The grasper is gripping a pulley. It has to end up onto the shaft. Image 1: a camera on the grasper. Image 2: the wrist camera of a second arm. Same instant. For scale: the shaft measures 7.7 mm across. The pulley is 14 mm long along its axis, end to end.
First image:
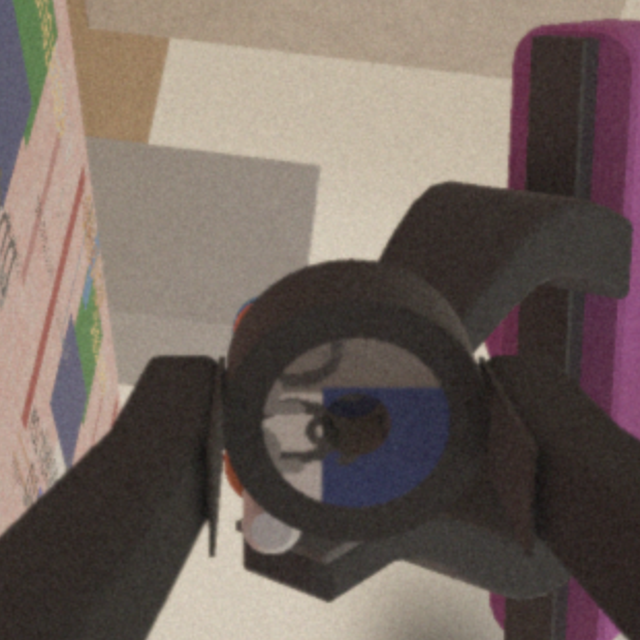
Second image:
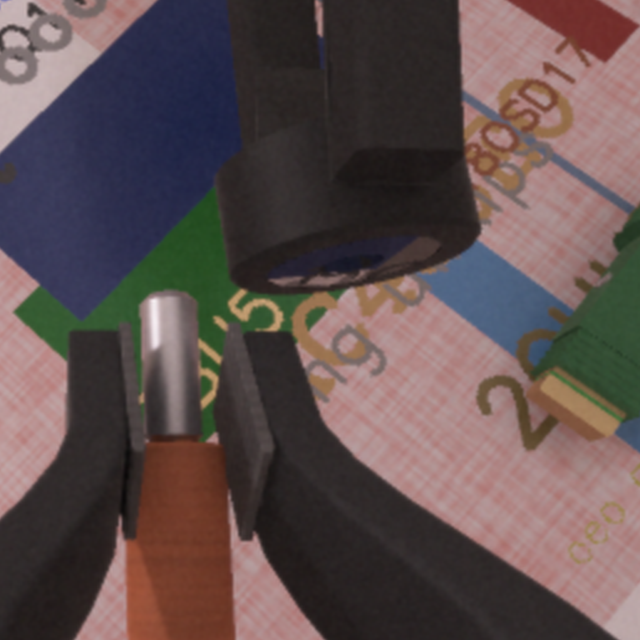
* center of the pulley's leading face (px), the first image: (348, 371)
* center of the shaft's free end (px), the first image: (271, 530)
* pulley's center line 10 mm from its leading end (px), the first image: (353, 408)
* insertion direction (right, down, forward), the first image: [0.00, -0.20, 0.98]
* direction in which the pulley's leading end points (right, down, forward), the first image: [0.00, -0.30, 0.96]
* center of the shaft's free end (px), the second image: (168, 295)
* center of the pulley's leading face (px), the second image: (351, 264)
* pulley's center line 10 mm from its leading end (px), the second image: (337, 191)
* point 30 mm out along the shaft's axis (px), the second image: (160, 96)
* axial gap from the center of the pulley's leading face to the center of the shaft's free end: 1.6 mm
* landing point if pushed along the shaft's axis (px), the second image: (352, 276)
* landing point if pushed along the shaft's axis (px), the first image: (347, 367)
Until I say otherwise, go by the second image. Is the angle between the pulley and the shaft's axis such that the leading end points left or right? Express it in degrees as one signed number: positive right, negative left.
+6
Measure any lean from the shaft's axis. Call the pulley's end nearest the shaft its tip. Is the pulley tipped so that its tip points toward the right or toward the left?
Its tip points toward the right.
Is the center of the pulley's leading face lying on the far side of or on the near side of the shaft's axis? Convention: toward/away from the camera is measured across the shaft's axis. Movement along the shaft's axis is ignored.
near side
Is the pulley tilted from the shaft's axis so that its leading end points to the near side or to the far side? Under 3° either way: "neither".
neither
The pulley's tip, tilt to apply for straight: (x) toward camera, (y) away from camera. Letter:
x
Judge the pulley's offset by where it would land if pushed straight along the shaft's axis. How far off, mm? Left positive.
-23.8 mm
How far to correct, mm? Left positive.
23.8 mm
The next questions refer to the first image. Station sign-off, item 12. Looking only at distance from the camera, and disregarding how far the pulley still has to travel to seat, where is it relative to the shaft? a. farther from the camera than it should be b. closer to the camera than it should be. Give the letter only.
b
